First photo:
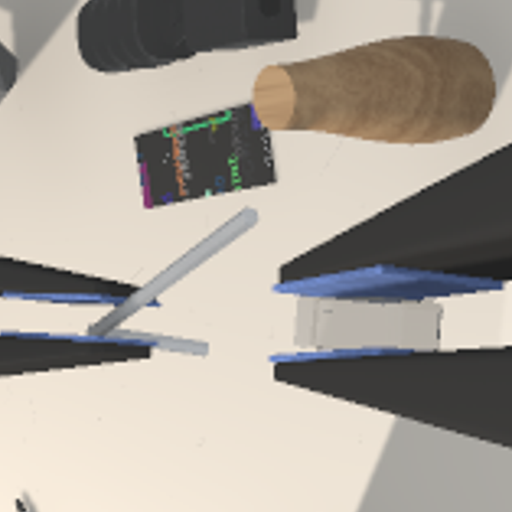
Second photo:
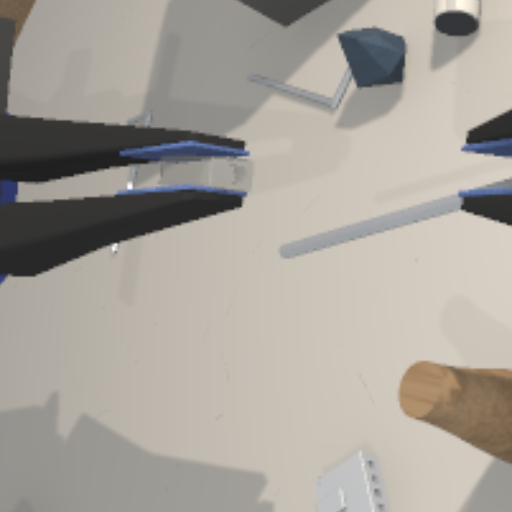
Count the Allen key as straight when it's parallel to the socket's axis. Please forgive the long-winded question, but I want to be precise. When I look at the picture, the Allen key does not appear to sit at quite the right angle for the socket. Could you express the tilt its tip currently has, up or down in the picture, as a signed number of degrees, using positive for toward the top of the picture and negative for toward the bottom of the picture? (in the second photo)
-16.6°

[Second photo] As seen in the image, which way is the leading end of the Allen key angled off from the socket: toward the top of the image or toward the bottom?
bottom

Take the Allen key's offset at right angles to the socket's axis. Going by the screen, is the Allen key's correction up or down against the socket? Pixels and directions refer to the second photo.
The correction is up on the screen.

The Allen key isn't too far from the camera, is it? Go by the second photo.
No, it isn't.

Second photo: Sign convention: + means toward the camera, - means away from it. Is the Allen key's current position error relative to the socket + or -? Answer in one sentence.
The error is +.
